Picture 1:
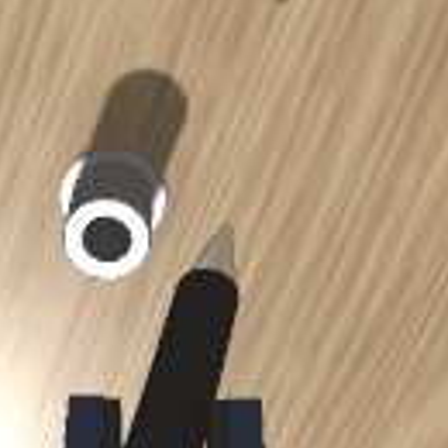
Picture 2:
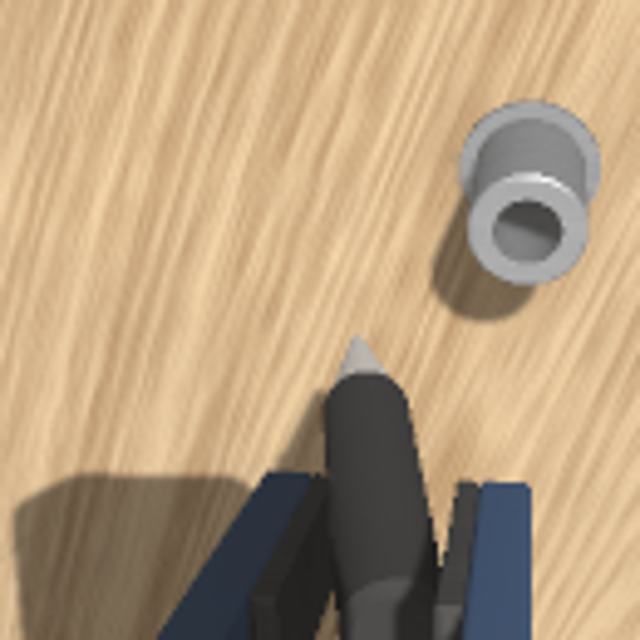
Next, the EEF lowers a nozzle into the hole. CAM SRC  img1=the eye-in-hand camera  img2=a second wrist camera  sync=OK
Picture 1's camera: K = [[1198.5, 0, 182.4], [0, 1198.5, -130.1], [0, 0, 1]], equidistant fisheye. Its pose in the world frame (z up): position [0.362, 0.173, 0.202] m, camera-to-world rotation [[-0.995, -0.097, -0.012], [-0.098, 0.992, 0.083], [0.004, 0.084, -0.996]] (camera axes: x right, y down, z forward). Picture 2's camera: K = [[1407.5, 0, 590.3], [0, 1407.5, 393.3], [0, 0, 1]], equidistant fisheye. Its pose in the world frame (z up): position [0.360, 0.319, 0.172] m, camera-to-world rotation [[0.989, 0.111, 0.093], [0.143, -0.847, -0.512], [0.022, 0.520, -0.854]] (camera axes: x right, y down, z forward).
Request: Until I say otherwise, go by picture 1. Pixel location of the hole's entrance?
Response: (106, 239)
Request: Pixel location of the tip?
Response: (226, 225)
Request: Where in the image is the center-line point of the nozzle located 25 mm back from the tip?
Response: (201, 318)
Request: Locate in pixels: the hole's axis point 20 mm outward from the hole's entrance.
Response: (98, 290)
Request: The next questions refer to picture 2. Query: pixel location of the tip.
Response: (357, 342)
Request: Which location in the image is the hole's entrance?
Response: (527, 232)
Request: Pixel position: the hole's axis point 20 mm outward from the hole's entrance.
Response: (524, 311)
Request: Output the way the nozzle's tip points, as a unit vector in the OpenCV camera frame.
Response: [-0.20, -0.39, 0.90]
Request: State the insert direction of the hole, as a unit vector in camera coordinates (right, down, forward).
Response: [-0.02, -0.52, 0.85]
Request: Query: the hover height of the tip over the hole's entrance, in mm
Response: 14
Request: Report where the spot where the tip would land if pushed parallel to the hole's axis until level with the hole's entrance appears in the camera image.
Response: (370, 287)
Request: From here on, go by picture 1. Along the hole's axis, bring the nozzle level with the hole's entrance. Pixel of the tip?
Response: (223, 194)
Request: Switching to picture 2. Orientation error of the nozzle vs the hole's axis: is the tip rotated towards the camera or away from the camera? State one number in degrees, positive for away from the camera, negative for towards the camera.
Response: 9
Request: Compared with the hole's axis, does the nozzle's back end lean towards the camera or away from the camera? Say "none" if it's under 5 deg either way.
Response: towards
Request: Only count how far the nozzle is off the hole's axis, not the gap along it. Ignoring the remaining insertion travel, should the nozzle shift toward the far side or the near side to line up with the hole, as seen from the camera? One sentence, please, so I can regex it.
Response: It should shift toward the near side.
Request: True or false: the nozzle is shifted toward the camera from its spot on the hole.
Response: False
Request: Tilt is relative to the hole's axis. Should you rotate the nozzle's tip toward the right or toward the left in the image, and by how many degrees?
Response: Toward the right, 9°
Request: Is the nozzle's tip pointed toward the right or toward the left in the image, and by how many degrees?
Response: Toward the left, 9°
